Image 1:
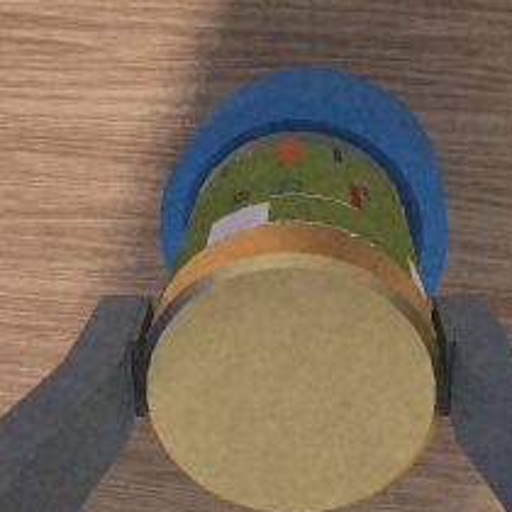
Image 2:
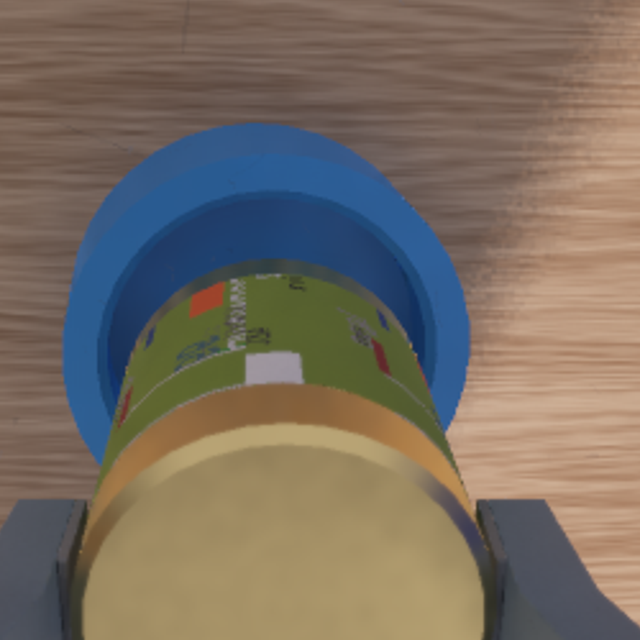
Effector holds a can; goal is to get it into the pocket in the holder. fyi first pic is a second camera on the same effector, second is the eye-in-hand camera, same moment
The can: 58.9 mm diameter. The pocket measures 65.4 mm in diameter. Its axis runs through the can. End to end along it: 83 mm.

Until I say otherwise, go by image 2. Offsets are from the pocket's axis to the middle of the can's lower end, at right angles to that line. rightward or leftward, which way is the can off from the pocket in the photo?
leftward

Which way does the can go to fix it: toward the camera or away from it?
Toward the camera, 4.8 mm.

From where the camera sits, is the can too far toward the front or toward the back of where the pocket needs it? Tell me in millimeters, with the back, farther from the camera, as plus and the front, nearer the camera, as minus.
+4.8 mm

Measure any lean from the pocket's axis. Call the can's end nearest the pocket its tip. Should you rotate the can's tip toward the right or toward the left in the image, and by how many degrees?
Toward the left, 4.7°

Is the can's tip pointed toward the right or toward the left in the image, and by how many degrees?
Toward the right, 4.7°

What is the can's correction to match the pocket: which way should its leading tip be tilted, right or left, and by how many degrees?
Left, 4.7 degrees
